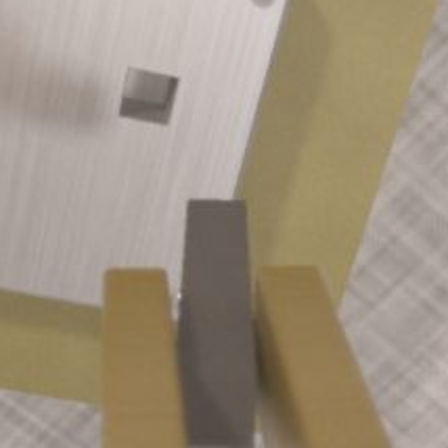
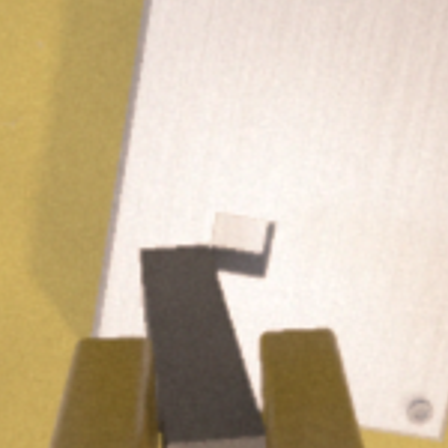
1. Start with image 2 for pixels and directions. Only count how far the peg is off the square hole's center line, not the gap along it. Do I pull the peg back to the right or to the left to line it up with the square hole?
right
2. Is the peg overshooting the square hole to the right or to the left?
left
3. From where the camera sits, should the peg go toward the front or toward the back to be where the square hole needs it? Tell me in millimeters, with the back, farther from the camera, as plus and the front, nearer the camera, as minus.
+8.4 mm
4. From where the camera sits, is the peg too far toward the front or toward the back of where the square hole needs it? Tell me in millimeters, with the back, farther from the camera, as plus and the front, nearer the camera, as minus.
-8.4 mm
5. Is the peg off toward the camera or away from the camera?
toward the camera
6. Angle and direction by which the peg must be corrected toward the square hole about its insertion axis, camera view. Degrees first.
13° clockwise
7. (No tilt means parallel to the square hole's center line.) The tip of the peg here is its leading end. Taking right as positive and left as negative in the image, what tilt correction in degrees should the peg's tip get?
5°
